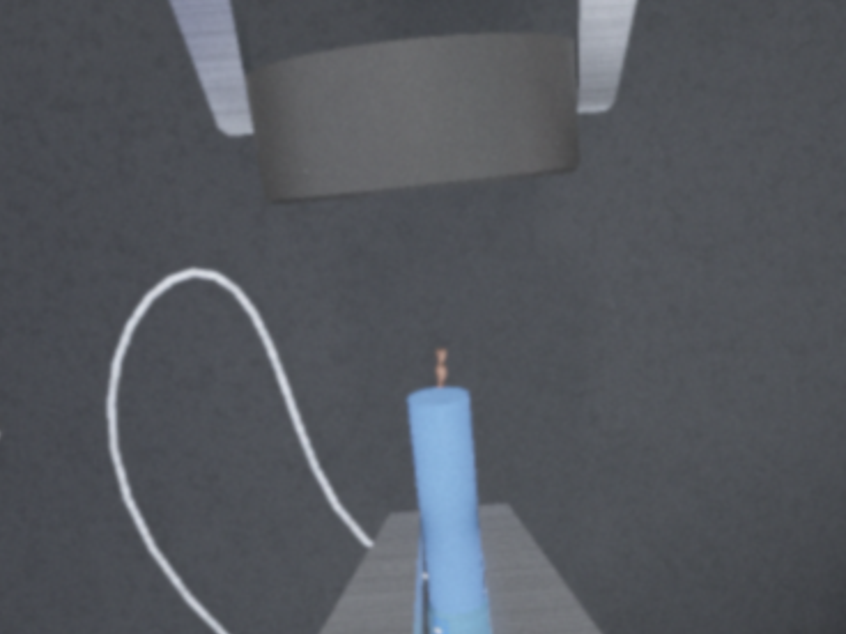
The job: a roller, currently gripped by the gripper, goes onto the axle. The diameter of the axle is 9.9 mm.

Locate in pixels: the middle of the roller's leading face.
(422,187)
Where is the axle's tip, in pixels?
(438,396)
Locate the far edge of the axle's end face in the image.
(437,388)
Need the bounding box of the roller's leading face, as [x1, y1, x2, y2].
[266, 170, 580, 205]
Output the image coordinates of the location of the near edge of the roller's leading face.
(423,191)
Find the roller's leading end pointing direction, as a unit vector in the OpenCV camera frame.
[0.10, 0.94, 0.34]
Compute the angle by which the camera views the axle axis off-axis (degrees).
73
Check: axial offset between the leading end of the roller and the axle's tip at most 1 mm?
No
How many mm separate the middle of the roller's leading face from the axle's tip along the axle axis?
32.6 mm
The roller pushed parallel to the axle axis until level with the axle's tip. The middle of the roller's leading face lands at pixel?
(441,383)
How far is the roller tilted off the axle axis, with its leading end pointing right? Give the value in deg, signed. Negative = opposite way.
1
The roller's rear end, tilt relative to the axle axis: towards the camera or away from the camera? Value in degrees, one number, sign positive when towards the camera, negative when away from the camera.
-1
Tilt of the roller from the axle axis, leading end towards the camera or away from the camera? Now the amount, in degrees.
1° towards
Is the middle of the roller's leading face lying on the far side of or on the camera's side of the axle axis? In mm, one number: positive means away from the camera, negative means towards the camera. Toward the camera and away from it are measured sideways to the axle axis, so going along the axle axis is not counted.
7.6
